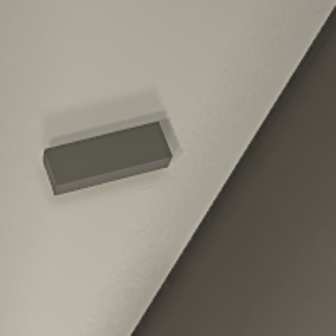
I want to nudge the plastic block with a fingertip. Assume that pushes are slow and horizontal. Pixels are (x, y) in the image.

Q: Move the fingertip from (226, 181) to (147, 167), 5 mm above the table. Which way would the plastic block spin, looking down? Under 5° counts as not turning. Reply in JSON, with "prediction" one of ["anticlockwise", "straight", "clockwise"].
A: {"prediction": "anticlockwise"}
